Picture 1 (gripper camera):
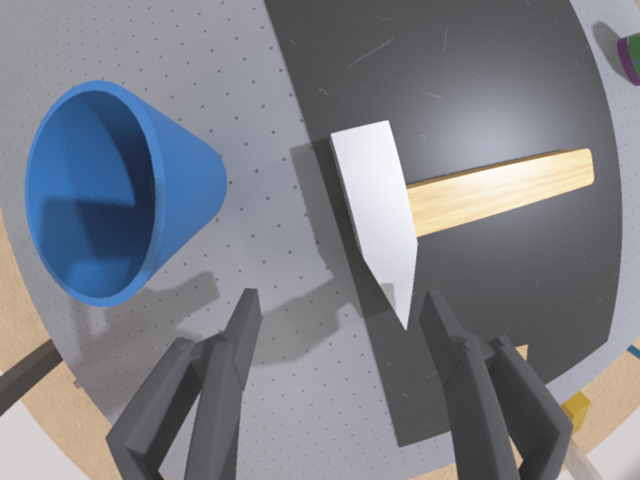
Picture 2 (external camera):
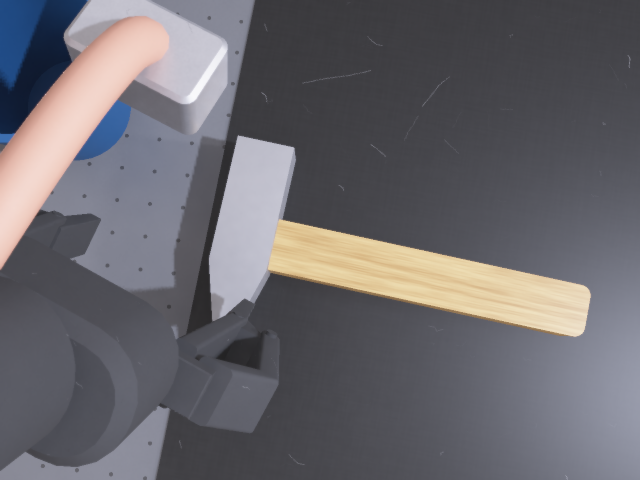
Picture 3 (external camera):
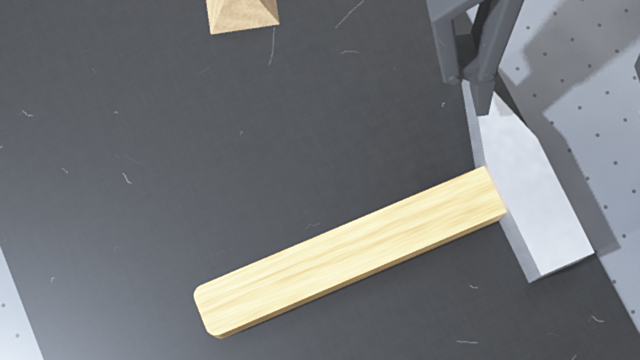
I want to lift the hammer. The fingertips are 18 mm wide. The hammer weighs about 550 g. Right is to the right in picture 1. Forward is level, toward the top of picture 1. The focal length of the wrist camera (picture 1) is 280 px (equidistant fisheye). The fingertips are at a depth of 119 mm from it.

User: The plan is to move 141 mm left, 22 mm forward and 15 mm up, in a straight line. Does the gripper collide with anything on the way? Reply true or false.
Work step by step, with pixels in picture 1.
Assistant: Path of the gripper's tip: (343, 307) to (63, 261)
Height above the table: 46 mm to 62 mm
After 109 mm, a finger hits the cup at (167, 260).
Answer: true

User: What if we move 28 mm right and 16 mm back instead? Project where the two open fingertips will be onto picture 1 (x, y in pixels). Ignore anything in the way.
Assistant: (324, 336) and (469, 330)

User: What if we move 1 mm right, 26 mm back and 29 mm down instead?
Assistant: (276, 322) and (402, 323)

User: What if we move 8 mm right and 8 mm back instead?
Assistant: (278, 321) and (435, 320)

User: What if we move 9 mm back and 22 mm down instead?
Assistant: (269, 301) and (407, 302)

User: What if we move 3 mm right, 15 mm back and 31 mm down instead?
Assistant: (279, 303) and (407, 304)

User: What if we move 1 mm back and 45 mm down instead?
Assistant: (275, 272) and (397, 274)
